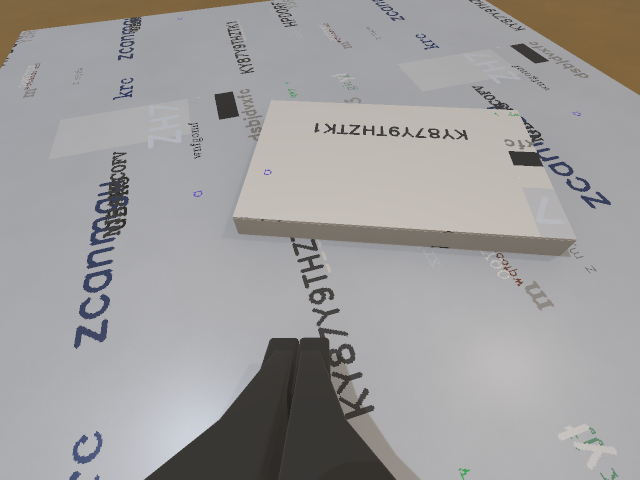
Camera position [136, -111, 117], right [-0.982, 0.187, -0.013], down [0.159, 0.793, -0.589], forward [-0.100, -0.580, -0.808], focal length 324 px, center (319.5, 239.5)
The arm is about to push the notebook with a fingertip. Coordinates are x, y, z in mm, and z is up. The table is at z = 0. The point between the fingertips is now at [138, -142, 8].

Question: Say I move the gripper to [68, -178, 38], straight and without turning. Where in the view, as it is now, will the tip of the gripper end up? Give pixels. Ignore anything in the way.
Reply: [485, 187]

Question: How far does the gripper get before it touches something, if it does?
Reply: All the way
